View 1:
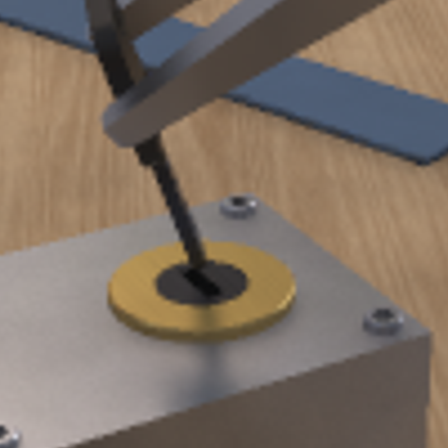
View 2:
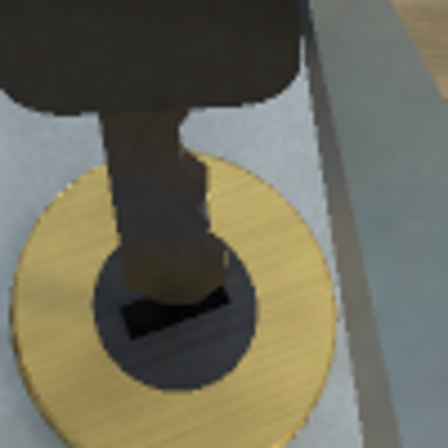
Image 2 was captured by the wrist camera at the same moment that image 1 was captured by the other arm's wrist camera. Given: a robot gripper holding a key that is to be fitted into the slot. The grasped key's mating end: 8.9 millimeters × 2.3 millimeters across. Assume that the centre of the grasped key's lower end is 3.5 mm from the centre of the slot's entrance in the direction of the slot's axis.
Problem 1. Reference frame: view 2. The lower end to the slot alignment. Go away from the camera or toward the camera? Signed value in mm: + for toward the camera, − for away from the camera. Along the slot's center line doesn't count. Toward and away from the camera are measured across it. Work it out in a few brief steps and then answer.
View 2: lower end at (179, 293), slot at (175, 305)
View 1: lower end at (201, 263), slot at (201, 282)
Let g be the gap along the axis, d the offset away from view 2's camera, and s the offset to the right in view 2
s ≈ 0.1 mm
In view 2 it looks 1.1 mm out along the axis: 0.31 g + 0.95 d = 1.1
In view 1 it looks 3.1 mm out along the axis: 0.88 g + 0.09 d + 0.47 s = 3.1
Solving: g = 3.5 mm, d = 0.0 mm
Final answer: 0.0
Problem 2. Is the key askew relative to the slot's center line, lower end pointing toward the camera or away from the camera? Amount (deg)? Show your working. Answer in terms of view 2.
Lower end at (179, 293)
30 mm back along its center line: (149, 64)
If it were straight, that would be at (217, 164)
The difference has a component of 83.6 px away from the camera
At about 12.22 px/mm, that's 83.6 / 12.22 = 6.8 mm
Its top leans asin(6.8 / 30) = 13° that way, so its lower end points toward the camera
Final answer: toward, 13°
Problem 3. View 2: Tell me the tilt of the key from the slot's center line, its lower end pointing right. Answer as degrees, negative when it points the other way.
+14
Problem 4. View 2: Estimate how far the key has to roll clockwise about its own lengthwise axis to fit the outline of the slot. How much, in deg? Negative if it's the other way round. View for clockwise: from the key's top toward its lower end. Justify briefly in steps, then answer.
Across its lower end, its midline runs from (164, 293) to (194, 292)
Matched to the slot, that would run from (165, 298) to (193, 287)
So it's rolled about 21° clockwise
Final answer: -21
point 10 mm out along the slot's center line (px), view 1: (200, 226)
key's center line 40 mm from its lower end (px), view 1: (119, 58)
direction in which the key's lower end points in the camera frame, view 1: [0.24, 0.73, 0.63]
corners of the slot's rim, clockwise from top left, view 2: (118, 307), (218, 271), (231, 303), (131, 341)
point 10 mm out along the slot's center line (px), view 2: (186, 268)
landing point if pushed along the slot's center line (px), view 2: (176, 305)
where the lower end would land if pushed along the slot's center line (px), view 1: (201, 282)
